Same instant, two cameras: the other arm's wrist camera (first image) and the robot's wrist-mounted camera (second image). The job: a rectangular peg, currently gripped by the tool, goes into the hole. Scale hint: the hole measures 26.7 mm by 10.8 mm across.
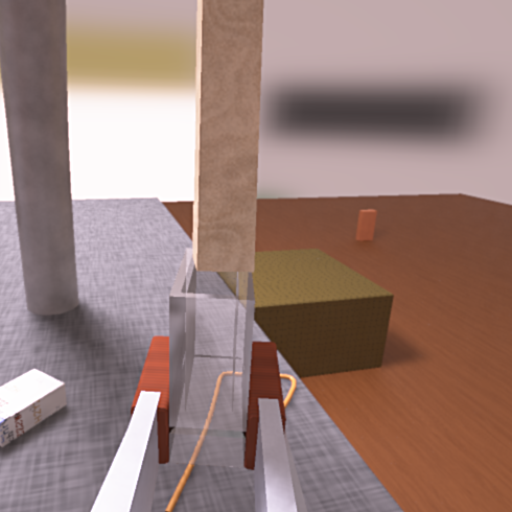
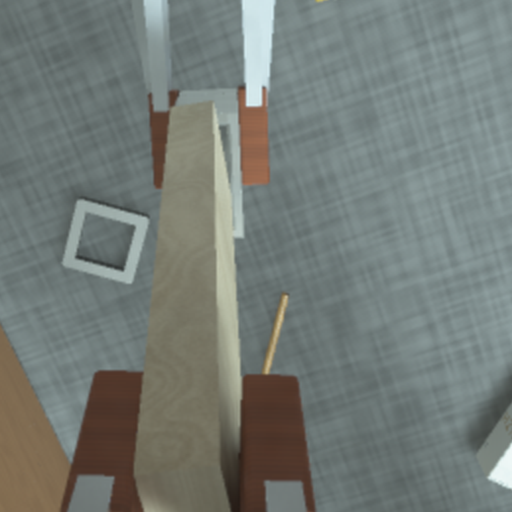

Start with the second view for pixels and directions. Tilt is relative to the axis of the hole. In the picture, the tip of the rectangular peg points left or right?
left
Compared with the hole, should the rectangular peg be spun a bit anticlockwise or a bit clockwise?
clockwise
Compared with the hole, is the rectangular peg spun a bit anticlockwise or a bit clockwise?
anticlockwise
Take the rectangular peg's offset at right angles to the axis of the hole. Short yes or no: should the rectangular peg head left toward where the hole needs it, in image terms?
No
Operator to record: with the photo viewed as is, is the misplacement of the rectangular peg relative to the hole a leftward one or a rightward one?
Leftward
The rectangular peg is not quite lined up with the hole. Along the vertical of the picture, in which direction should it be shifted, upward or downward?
Downward
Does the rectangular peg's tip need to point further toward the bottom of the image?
Yes
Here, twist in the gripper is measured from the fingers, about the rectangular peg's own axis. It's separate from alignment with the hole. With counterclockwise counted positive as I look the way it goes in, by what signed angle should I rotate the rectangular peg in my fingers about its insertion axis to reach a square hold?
-10.7°
